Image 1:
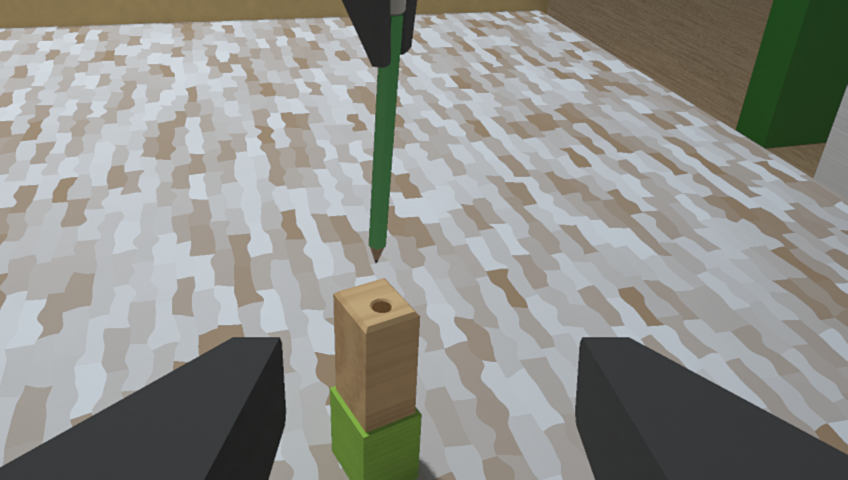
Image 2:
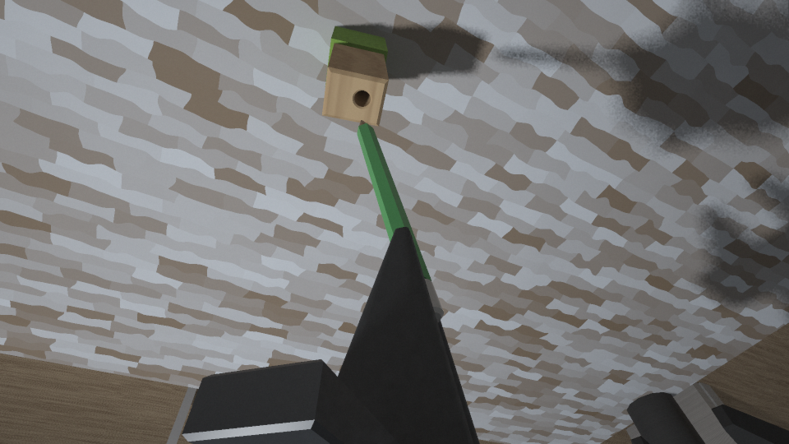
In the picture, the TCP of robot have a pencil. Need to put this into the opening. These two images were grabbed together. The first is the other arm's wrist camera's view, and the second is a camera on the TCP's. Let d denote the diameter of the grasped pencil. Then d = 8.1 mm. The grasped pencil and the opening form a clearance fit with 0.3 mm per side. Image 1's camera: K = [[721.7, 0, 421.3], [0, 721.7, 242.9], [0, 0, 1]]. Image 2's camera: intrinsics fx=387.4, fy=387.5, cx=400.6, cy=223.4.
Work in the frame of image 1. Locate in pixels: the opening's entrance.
[381, 305]
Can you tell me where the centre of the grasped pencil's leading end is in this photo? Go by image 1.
[376, 263]
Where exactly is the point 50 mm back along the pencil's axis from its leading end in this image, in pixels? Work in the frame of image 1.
[382, 161]
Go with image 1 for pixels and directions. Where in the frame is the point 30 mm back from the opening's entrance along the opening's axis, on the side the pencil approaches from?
[382, 245]
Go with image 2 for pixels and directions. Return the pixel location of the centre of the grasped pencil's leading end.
[361, 120]
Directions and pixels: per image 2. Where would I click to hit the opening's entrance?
[362, 99]
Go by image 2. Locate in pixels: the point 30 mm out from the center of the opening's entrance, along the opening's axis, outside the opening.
[362, 120]
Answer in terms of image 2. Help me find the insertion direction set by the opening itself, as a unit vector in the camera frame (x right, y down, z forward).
[-0.08, -0.59, 0.80]
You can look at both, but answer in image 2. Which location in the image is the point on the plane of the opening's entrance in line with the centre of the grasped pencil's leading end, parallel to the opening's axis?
[361, 104]
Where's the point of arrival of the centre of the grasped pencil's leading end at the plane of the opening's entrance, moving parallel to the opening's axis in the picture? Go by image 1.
[375, 307]
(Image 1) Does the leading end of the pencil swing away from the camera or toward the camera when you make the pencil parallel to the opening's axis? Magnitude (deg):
Toward, 9°
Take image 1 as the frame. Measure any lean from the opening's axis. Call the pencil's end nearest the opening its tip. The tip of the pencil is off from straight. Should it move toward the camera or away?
toward
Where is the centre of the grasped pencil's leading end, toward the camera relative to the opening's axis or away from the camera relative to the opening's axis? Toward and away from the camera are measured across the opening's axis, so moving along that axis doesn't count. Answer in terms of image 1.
Toward
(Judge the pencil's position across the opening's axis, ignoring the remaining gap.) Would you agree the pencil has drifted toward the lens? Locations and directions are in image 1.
Yes
